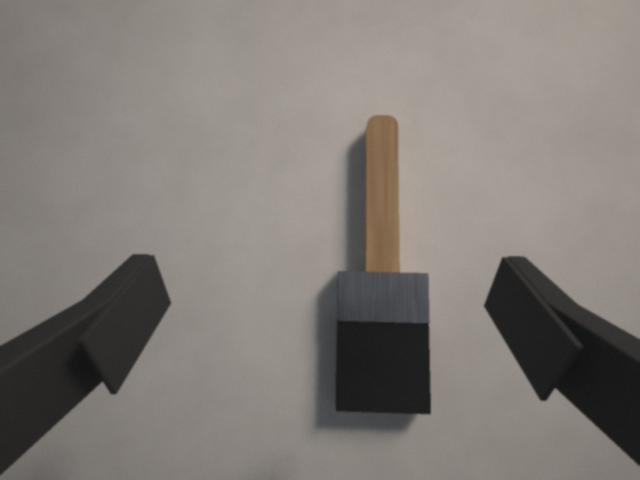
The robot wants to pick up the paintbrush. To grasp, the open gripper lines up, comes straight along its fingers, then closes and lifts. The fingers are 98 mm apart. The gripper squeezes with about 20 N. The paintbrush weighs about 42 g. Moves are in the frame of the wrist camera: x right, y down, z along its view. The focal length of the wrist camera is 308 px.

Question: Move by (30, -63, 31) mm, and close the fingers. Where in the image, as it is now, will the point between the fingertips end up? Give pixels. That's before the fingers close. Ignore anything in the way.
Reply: (400, 112)

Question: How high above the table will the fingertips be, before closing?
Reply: 63 mm

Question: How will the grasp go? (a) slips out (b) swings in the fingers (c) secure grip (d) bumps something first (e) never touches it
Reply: e
